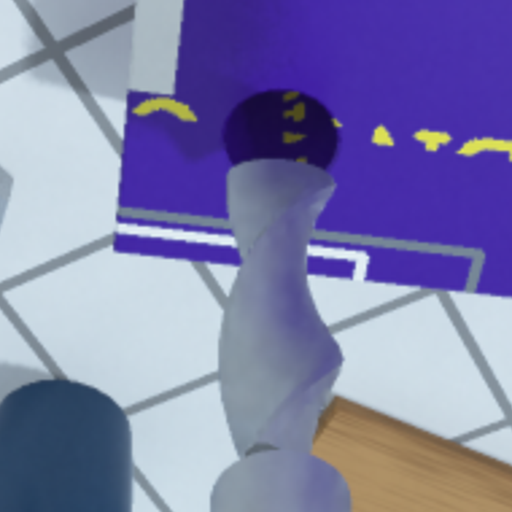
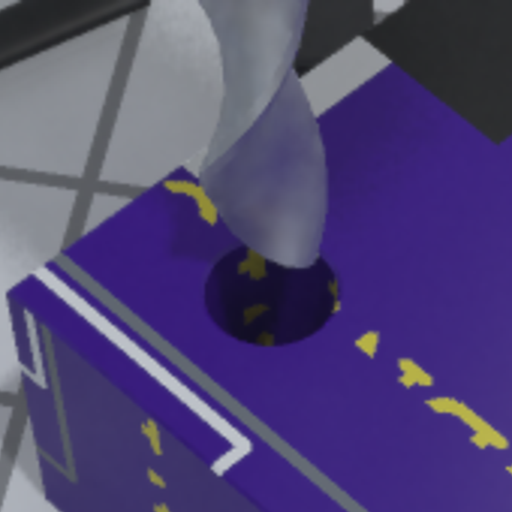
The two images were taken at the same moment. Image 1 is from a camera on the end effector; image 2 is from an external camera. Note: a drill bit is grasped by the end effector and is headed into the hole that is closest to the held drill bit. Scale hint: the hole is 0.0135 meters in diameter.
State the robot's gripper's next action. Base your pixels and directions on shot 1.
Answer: It's lined up and straight, so push it straight in.
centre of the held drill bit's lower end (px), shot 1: [280, 180]
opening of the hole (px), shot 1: [280, 141]
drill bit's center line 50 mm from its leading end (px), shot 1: [280, 484]
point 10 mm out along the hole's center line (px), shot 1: [280, 188]
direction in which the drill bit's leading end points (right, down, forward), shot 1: [0.00, -0.64, 0.77]
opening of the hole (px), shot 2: [270, 289]
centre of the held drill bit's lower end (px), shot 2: [267, 230]
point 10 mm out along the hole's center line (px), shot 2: [264, 226]
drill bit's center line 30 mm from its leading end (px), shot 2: [248, 22]
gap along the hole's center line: 8.9 mm
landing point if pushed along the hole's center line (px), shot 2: [273, 286]
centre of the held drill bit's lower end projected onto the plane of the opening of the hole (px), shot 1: [280, 138]
